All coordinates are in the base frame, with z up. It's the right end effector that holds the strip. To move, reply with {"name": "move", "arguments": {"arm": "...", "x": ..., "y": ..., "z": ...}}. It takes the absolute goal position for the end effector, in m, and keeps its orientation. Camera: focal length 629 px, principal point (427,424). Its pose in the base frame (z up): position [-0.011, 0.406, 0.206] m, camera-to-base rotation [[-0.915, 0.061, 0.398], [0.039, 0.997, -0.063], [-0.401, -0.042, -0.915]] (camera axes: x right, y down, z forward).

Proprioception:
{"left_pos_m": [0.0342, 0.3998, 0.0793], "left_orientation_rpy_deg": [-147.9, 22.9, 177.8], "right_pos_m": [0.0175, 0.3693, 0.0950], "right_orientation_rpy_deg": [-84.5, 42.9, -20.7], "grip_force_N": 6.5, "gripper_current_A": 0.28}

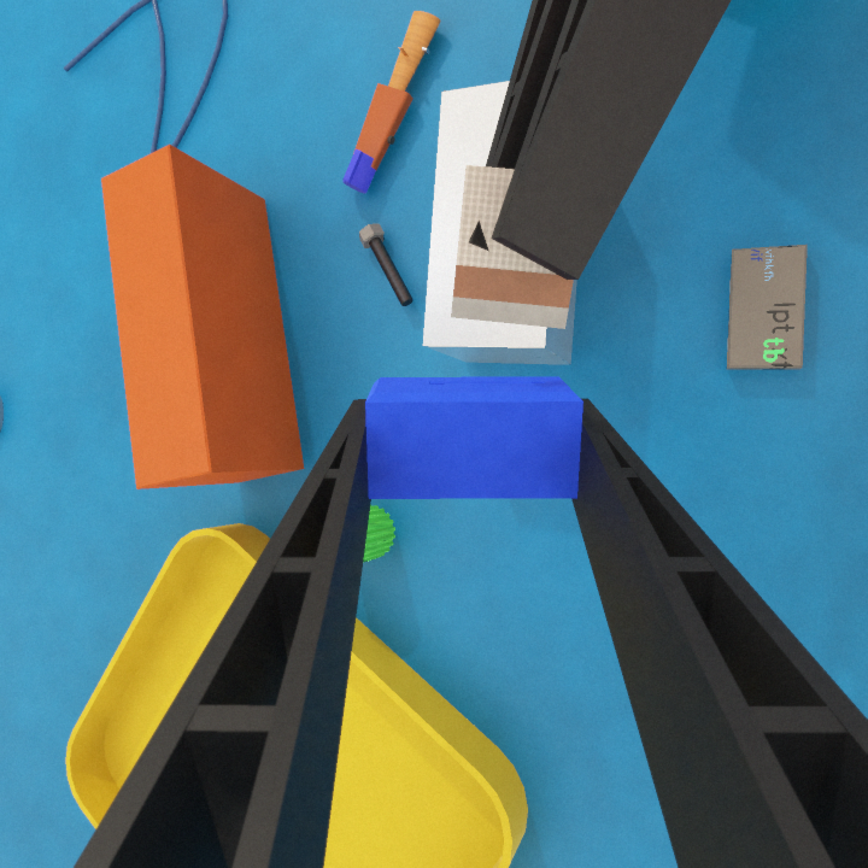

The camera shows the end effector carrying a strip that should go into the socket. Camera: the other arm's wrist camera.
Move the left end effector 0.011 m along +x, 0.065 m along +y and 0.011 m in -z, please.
{"name": "move", "arguments": {"arm": "left", "x": 0.0452, "y": 0.4648, "z": 0.0683}}

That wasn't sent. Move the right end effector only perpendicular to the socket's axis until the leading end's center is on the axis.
{"name": "move", "arguments": {"arm": "right", "x": 0.0221, "y": 0.3679, "z": 0.0931}}
